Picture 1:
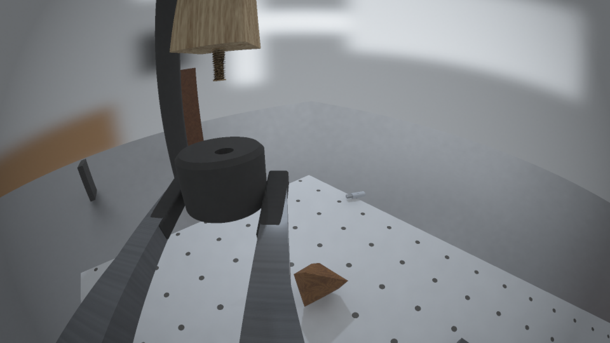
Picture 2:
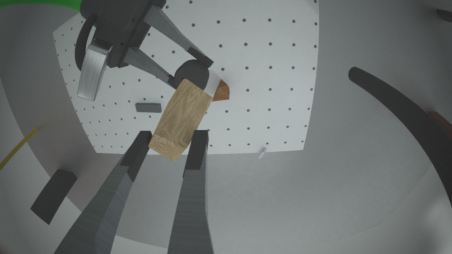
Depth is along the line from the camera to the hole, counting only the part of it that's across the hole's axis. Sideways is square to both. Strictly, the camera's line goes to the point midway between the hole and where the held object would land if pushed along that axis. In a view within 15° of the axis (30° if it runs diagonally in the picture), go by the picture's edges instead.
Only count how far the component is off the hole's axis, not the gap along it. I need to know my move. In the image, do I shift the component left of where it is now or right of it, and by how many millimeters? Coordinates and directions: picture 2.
Left of it, 15 mm
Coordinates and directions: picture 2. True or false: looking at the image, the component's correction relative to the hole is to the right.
False
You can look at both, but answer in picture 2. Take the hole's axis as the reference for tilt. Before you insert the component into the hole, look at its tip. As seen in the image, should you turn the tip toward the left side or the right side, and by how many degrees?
The left side, 2 degrees
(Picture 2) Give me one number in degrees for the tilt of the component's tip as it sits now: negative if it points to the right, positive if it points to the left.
-2°
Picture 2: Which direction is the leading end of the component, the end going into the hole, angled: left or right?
right
